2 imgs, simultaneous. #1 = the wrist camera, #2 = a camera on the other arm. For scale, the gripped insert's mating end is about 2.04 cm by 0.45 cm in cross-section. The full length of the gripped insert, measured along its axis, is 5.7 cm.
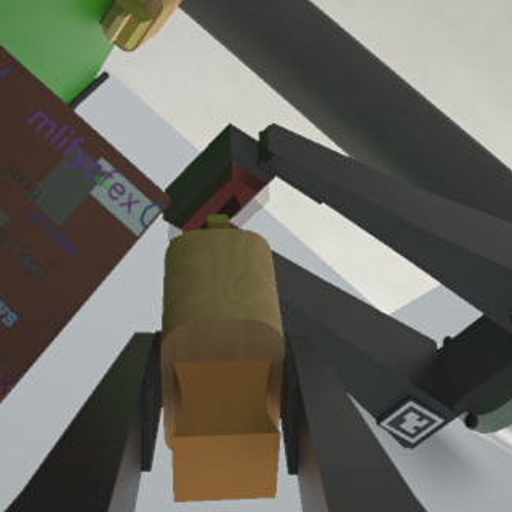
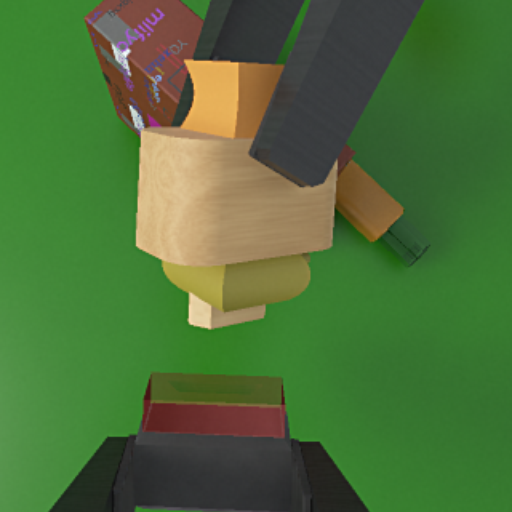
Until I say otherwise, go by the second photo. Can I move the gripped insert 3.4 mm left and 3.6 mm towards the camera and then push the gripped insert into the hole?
Not yet. Swing the gripped insert's rear end 2.2° left, pivoting on its tip. Roll it 37.7° clockwise, as seen from its rear end. Then make that move, and slide it straight in.

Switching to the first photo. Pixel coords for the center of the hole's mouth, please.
(217, 221)

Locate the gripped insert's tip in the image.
(215, 245)

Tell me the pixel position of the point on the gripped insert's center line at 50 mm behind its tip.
(223, 432)

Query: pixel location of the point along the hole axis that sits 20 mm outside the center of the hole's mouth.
(218, 277)

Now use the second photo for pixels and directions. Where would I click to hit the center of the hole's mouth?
(215, 387)

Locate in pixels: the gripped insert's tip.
(232, 320)

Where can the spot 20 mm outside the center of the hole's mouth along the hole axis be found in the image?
(216, 297)

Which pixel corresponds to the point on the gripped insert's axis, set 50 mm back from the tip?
(245, 95)

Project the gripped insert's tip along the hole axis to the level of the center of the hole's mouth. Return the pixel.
(230, 380)

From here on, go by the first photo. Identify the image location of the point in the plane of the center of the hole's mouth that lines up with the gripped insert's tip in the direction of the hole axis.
(215, 208)

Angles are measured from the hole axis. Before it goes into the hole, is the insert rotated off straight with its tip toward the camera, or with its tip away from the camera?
It's rotated with its tip away from the camera.

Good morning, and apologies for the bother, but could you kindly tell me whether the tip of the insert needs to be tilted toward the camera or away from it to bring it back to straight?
Toward
